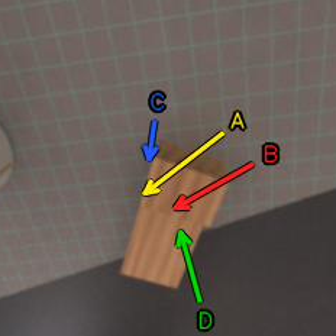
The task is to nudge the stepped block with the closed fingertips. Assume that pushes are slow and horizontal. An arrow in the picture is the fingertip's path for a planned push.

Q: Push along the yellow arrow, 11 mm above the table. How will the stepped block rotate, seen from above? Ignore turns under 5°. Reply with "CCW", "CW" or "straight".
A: CCW
